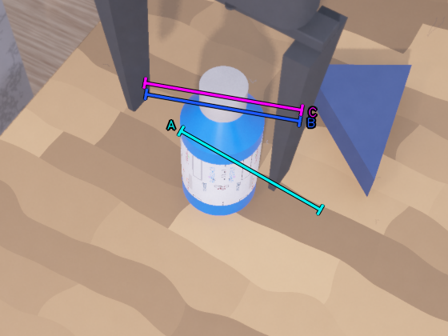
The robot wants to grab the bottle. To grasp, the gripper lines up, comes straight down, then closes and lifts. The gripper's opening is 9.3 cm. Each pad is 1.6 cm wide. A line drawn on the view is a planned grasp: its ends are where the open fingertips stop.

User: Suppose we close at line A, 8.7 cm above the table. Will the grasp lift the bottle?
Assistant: No
